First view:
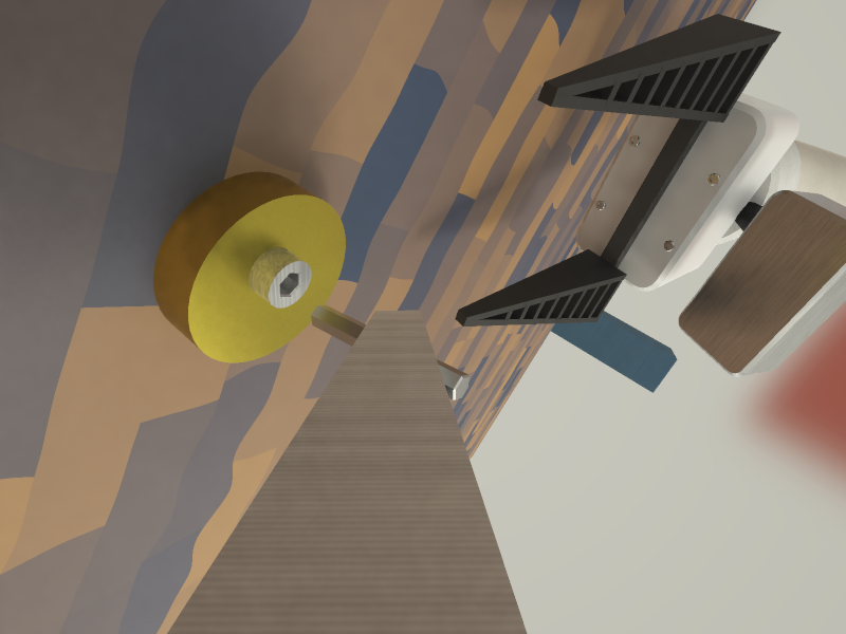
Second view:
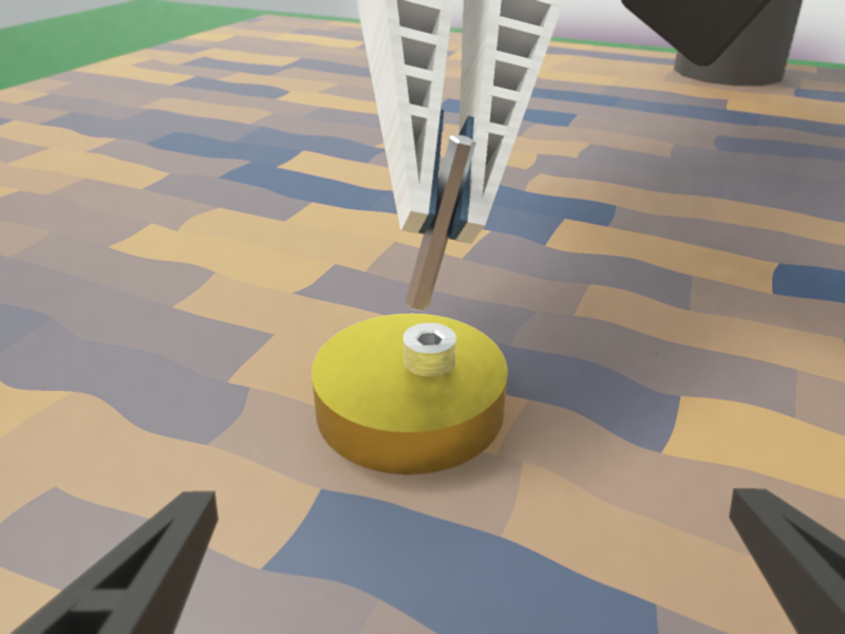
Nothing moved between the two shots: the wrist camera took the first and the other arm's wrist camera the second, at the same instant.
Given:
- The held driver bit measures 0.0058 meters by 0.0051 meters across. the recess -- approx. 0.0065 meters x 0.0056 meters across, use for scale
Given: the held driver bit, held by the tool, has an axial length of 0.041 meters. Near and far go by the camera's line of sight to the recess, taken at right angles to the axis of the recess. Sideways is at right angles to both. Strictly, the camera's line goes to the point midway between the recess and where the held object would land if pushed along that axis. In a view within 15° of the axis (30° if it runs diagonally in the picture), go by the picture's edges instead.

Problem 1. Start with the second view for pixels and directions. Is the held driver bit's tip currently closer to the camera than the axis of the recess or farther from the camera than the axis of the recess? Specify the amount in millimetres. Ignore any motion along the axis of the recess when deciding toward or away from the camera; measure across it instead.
closer, 0.5 mm

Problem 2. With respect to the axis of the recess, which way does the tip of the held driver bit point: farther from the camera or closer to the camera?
closer

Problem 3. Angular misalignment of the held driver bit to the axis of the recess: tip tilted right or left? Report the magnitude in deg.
left, 13.9°

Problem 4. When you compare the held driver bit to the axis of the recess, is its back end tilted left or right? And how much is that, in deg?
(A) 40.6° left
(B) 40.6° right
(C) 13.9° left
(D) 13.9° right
D

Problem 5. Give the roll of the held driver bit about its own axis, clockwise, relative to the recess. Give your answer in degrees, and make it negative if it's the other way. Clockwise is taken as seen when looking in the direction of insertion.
1.1

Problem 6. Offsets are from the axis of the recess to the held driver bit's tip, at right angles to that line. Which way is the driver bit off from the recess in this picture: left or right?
left

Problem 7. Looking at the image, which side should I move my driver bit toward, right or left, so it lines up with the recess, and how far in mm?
Right, 3.2 mm
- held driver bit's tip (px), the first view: [318, 314]
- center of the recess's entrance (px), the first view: [290, 285]
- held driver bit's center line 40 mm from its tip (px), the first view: [457, 385]
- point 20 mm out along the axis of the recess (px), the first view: [351, 329]
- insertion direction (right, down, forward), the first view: [-0.78, -0.52, 0.35]
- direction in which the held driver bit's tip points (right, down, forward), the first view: [-0.78, -0.34, 0.52]
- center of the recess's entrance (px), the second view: [429, 337]
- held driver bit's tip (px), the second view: [416, 305]
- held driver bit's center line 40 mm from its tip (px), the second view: [461, 144]
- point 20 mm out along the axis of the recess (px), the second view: [430, 266]
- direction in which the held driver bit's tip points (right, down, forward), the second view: [-0.24, 0.84, 0.49]
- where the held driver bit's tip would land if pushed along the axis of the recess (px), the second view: [416, 338]
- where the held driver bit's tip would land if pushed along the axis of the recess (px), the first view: [291, 294]

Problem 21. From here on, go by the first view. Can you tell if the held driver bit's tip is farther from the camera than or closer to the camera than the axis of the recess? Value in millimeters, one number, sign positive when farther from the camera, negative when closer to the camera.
2.7

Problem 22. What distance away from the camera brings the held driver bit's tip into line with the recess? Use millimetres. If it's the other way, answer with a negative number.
-2.7
